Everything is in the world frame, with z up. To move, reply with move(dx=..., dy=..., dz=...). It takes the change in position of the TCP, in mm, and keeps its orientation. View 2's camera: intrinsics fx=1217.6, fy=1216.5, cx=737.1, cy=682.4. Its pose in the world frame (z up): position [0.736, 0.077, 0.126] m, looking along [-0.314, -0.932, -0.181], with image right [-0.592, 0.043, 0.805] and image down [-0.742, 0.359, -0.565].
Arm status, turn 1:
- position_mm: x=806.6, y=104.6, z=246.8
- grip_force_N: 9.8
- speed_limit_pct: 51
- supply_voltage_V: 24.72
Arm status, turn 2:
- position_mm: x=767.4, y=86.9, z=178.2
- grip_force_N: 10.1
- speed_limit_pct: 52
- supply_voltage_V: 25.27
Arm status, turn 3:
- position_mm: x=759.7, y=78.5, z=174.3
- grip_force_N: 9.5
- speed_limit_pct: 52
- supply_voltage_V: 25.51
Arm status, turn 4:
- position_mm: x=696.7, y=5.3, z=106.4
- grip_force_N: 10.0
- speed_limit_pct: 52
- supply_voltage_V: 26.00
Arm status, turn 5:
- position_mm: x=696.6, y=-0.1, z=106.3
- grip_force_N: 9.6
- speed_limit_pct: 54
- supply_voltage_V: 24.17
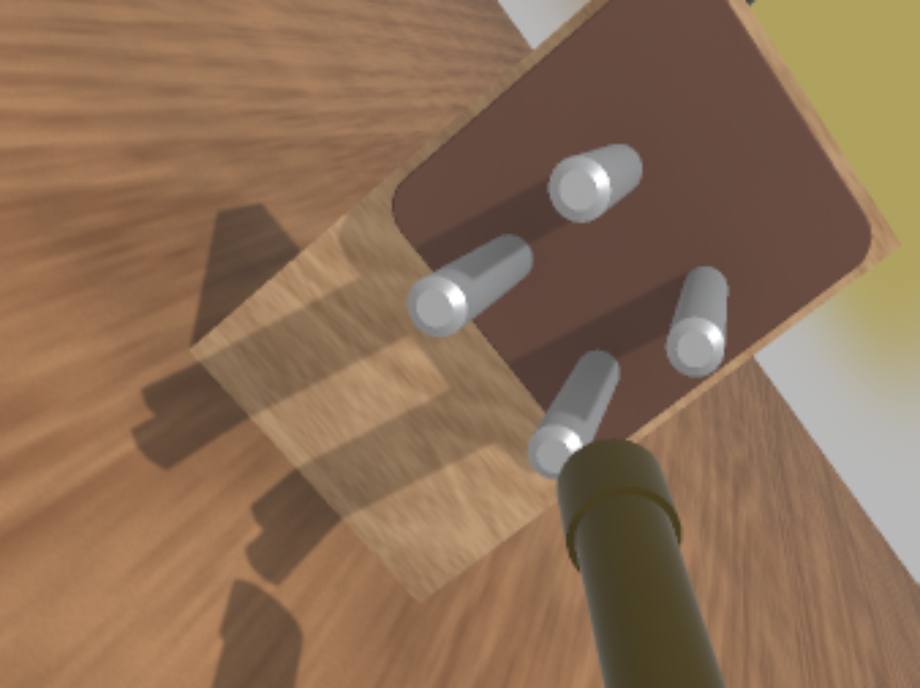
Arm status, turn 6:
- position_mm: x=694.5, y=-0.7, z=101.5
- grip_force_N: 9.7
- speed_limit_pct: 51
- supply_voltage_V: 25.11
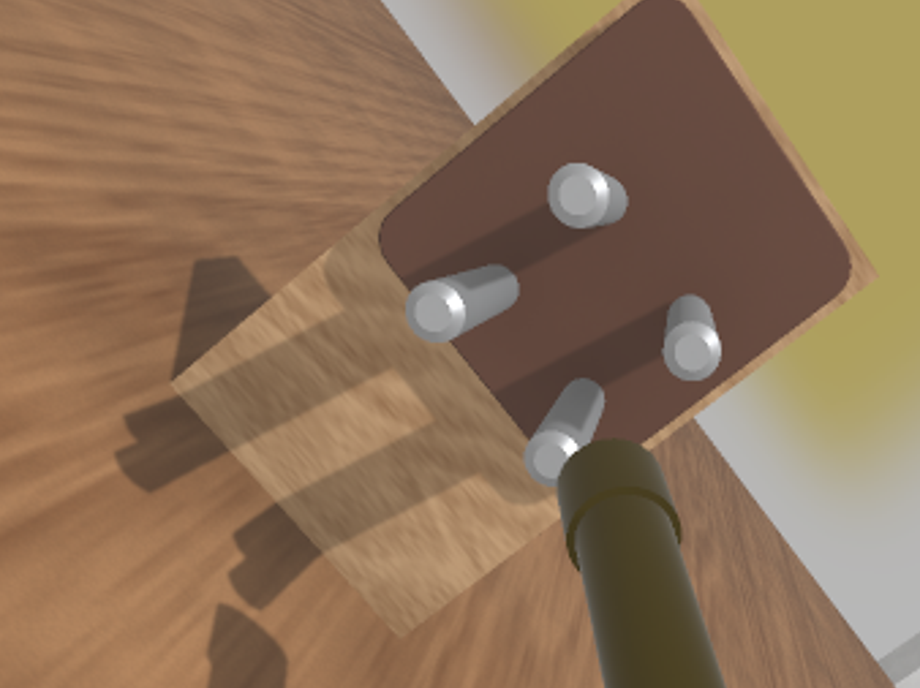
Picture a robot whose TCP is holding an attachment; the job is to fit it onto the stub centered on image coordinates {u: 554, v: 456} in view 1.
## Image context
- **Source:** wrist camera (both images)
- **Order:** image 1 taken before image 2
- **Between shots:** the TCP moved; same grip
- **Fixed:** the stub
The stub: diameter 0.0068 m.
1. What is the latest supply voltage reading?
25.11 V
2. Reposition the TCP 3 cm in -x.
move(dx=-30.0, dy=0.0, dz=0.0)
